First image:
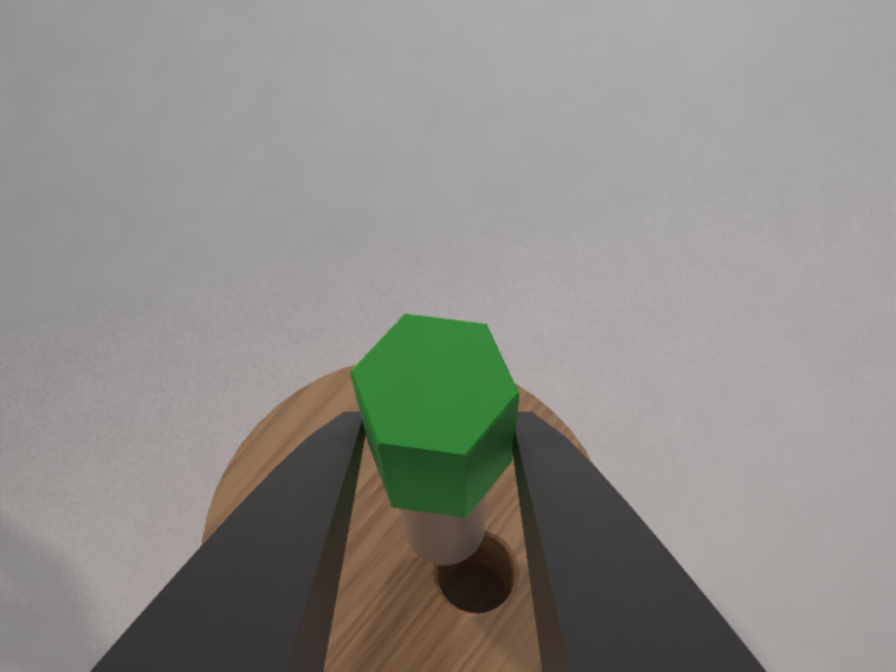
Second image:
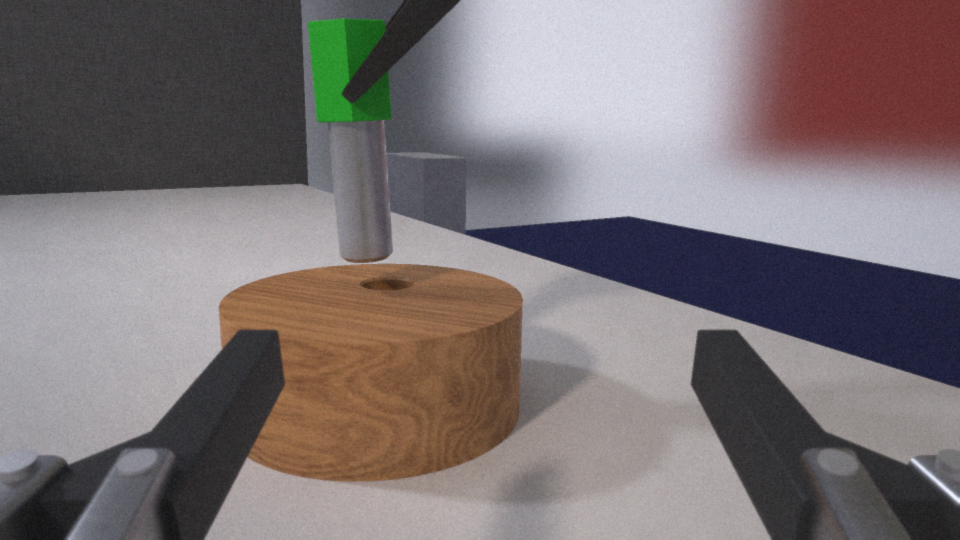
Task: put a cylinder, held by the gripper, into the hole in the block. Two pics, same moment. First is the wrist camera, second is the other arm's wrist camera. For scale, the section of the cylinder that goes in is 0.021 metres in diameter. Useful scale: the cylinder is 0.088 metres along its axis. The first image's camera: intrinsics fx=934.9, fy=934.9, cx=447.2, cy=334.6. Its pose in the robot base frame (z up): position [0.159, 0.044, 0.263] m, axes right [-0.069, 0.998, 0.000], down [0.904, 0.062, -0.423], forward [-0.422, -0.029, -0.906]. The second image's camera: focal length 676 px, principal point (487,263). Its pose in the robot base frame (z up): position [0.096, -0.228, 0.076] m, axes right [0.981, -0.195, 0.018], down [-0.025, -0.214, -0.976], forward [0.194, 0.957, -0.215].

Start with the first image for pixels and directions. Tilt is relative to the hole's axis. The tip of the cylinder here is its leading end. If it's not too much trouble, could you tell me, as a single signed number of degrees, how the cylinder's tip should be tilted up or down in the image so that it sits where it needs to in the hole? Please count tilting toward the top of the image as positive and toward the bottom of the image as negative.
+3°
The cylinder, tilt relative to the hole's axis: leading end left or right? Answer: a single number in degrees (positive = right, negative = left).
1
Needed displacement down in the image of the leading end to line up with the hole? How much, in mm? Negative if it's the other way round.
9.2
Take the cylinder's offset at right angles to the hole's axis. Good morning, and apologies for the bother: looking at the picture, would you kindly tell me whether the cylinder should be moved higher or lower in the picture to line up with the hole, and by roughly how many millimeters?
Lower, by 9.2 mm
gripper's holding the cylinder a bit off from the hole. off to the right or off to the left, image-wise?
to the left
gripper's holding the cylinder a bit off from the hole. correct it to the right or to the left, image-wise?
to the right
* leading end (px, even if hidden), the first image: (444,527)
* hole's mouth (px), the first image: (476,572)
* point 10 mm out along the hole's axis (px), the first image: (477,565)
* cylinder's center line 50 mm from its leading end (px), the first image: (439,458)
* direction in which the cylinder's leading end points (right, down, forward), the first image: [0.02, 0.48, 0.88]
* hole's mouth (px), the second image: (387,283)
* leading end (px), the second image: (366,257)
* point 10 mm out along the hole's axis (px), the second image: (387,259)
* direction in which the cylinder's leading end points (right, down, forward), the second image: [0.03, 0.97, 0.25]
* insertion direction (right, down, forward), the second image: [-0.02, 0.98, 0.21]
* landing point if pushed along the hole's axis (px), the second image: (367,289)
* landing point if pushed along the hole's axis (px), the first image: (444,538)
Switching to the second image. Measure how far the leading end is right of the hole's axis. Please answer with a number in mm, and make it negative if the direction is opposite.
-8.3
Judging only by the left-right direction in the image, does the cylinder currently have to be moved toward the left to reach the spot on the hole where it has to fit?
No
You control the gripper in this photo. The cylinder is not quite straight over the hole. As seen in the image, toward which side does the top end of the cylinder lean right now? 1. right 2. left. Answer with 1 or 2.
2
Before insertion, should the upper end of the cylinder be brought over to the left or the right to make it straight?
right
